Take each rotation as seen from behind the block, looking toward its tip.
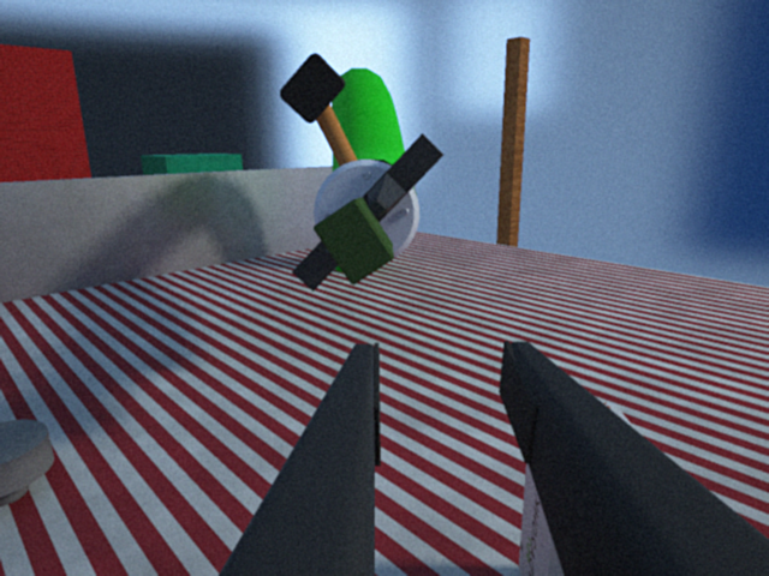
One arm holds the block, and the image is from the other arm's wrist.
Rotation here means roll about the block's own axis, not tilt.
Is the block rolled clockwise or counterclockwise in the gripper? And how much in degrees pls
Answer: counterclockwise, 12.6°
